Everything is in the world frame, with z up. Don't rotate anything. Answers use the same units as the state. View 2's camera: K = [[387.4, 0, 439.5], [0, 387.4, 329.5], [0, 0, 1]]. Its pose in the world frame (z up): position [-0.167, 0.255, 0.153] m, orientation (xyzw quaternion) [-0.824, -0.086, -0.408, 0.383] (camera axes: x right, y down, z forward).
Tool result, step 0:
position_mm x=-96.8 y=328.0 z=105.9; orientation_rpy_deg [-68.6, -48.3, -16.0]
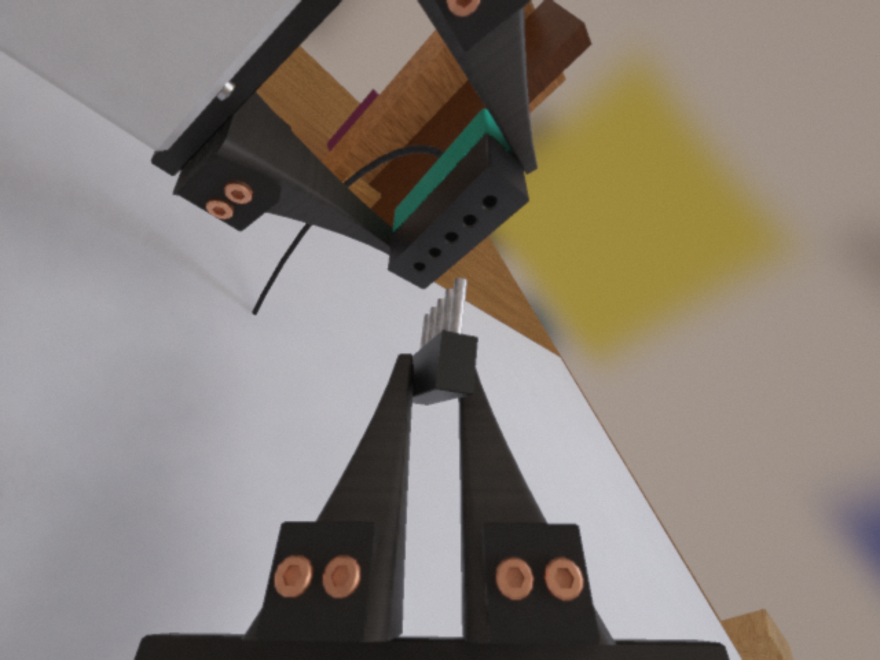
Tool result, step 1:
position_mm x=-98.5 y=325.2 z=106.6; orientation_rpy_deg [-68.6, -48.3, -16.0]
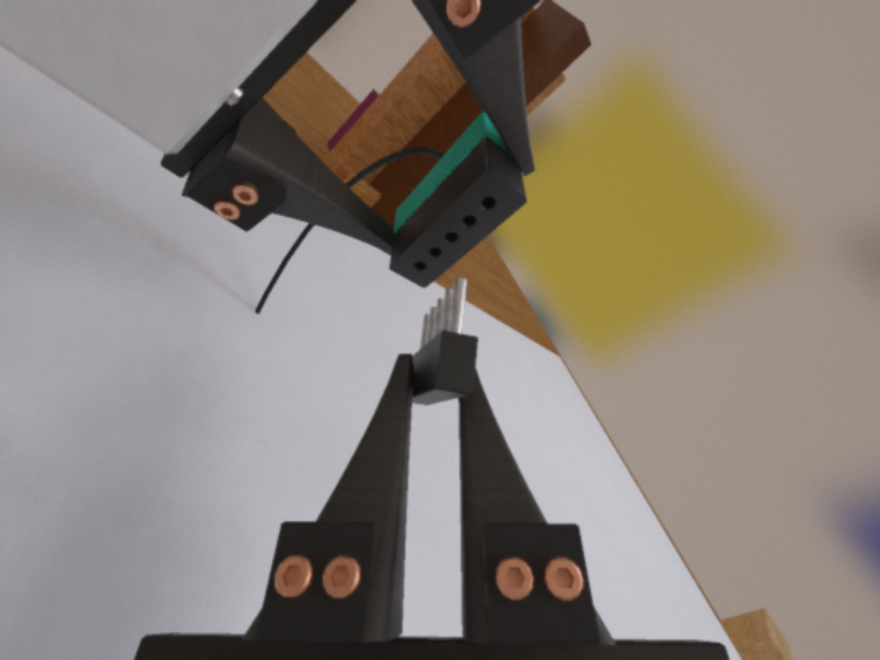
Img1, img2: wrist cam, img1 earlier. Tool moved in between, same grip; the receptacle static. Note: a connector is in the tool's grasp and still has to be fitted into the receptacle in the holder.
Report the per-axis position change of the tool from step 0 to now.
x=-1.7 y=-2.8 z=0.7

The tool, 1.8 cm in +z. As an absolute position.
x=-98.5 y=325.2 z=124.6

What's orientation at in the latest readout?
[-68.6, -48.3, -16.0]

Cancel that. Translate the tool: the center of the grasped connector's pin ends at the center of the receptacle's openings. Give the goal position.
x=-102.1 y=342.1 z=117.5
